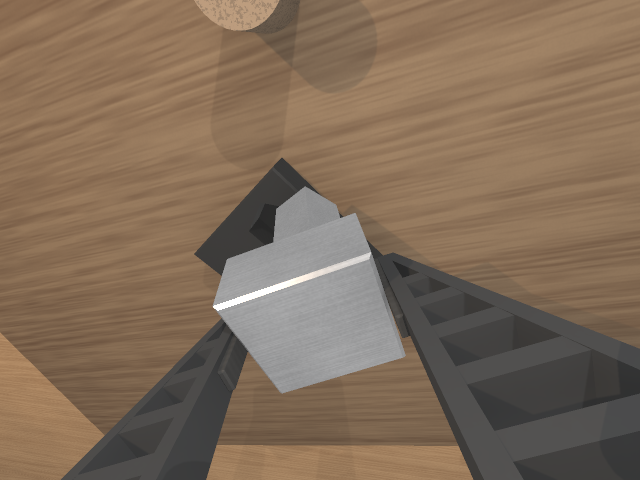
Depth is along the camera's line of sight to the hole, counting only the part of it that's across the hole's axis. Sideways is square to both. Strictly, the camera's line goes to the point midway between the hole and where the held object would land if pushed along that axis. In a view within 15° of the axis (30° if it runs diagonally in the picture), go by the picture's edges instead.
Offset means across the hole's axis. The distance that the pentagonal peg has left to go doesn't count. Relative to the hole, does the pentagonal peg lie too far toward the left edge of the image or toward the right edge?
It lies too far toward the right edge.
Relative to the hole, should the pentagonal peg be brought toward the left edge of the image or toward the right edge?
It should be brought toward the left edge.
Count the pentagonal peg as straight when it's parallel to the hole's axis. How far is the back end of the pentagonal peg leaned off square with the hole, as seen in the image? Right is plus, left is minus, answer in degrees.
12°
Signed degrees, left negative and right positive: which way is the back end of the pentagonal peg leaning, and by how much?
+12°
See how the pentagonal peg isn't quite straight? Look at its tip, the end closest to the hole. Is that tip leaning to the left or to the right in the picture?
Left
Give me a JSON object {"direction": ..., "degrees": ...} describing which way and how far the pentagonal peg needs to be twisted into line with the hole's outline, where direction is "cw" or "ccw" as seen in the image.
{"direction": "ccw", "degrees": 26}
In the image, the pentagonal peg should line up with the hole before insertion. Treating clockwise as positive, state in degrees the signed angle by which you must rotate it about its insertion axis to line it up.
-26°
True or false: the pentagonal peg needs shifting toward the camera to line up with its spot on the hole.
False
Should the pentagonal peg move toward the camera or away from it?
away
